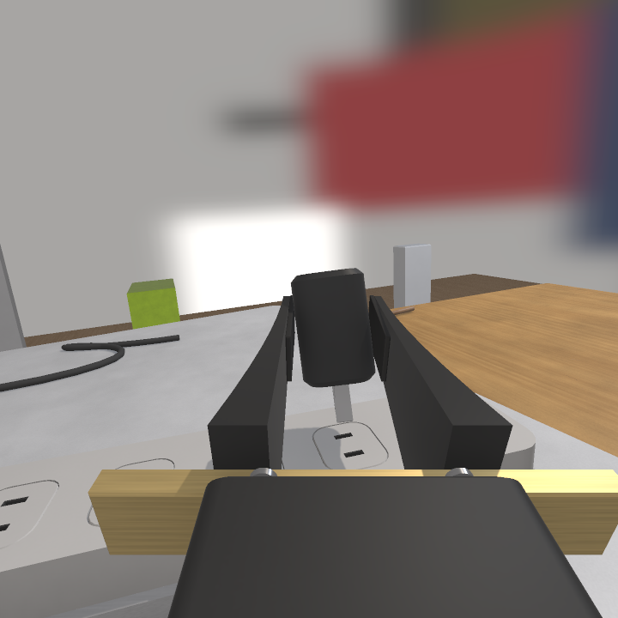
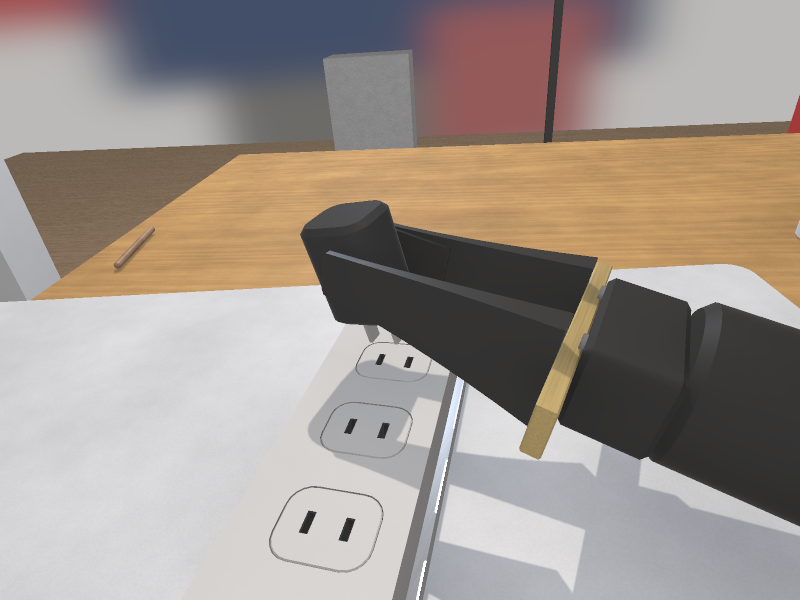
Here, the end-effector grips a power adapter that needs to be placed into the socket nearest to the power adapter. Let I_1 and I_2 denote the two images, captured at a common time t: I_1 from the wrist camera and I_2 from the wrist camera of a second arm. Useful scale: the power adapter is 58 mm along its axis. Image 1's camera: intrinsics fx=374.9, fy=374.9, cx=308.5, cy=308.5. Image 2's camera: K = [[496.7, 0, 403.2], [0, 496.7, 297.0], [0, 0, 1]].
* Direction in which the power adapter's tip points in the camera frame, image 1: [0.13, 0.99, 0.03]
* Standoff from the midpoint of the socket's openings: 0.0116 m

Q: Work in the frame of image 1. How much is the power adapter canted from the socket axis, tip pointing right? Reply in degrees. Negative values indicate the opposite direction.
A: 5

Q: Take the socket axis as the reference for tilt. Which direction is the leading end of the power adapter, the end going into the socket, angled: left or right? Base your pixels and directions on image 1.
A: right
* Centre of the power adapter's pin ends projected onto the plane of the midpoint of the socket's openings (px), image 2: [389, 361]
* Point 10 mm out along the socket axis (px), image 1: [347, 422]

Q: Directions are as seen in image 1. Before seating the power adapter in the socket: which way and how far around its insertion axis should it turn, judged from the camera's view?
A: counterclockwise 14°

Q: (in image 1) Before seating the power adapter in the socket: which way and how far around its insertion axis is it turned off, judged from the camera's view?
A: clockwise 14°

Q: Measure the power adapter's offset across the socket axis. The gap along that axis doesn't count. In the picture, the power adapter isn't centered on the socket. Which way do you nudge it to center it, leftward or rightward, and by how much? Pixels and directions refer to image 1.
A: Rightward, 1.3 mm

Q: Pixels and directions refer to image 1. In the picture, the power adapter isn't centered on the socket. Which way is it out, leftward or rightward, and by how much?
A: Leftward, 1.3 mm
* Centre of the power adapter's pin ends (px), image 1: [343, 416]
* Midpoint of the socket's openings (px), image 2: [394, 360]

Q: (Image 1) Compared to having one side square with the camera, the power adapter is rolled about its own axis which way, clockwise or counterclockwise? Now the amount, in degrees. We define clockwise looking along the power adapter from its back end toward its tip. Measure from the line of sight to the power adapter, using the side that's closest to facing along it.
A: Counterclockwise, 2°
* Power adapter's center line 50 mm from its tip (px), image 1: [328, 292]
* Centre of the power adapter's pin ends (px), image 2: [387, 339]

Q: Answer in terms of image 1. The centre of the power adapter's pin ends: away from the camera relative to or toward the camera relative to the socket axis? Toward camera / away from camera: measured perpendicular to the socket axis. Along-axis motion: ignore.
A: Away

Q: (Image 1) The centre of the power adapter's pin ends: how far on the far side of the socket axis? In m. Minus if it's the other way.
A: 0.0017
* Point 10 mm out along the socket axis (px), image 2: [392, 342]
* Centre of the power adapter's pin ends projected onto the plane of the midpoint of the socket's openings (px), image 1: [345, 441]

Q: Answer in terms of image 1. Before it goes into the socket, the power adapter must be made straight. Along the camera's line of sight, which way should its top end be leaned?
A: Toward the camera

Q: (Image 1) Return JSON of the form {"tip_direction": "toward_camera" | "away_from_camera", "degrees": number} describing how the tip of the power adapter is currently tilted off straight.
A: {"tip_direction": "toward_camera", "degrees": 11}
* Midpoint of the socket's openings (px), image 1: [348, 444]

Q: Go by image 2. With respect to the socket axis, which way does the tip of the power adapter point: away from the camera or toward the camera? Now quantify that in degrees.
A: Toward, 3°

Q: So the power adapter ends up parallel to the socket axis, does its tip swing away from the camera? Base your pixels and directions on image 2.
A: Yes
